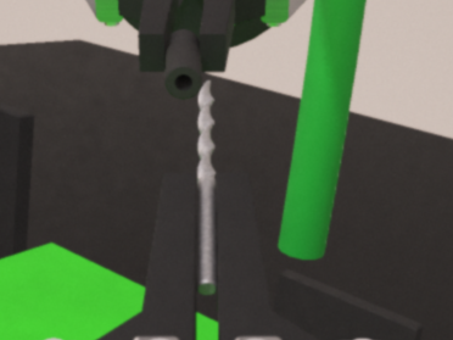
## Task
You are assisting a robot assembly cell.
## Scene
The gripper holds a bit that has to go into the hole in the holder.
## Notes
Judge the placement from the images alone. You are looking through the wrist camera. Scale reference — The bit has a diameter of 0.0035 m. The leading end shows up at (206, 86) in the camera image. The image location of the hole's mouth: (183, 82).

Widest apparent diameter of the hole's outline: 18 px
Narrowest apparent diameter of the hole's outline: 16 px
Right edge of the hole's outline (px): (192, 82)
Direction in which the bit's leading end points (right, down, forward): [0.02, -0.61, 0.79]
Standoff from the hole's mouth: 0.0035 m
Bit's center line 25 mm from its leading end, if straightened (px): (210, 137)
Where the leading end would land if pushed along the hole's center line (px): (205, 80)
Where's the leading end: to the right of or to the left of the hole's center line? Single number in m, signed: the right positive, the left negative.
0.0051
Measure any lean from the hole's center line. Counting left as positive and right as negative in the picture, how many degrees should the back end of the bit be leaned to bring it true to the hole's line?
-2°
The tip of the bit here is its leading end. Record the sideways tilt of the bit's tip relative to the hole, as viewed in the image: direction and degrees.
Right, 2°
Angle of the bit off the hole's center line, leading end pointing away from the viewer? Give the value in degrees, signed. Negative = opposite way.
-7
